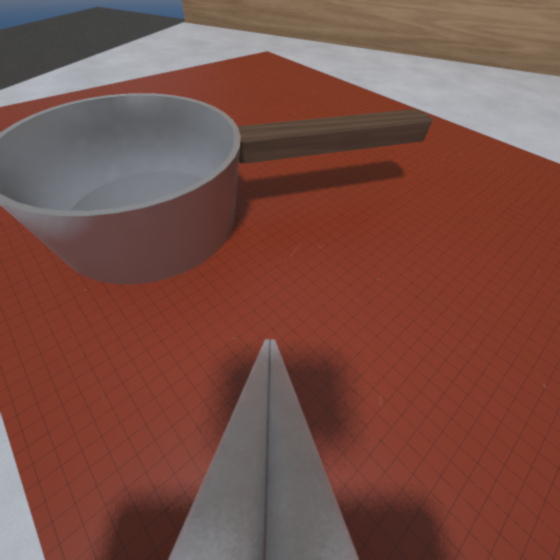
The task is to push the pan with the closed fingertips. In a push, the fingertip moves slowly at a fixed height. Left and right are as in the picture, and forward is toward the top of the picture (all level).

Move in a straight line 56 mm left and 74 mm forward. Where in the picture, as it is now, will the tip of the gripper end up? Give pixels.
[186, 239]

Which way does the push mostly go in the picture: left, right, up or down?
up

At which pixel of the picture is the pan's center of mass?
[156, 190]

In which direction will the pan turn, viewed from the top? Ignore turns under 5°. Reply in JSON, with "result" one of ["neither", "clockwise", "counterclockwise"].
{"result": "neither"}

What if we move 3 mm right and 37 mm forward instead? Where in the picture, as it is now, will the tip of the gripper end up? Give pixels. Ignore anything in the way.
[275, 286]
